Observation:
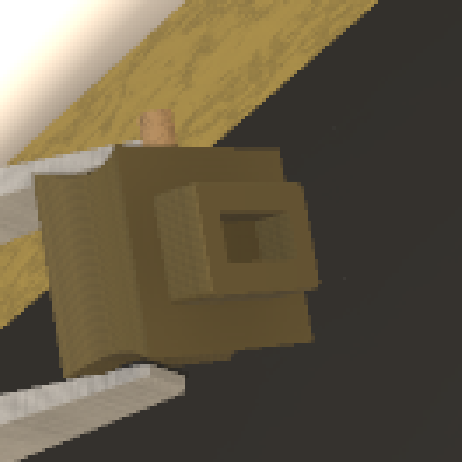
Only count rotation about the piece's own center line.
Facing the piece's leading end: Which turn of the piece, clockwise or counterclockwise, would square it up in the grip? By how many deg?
17.7 degrees clockwise

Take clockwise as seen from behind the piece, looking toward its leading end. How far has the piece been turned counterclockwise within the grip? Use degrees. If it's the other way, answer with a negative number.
-17.7

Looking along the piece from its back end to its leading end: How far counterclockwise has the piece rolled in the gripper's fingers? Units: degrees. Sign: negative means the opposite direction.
-17.7
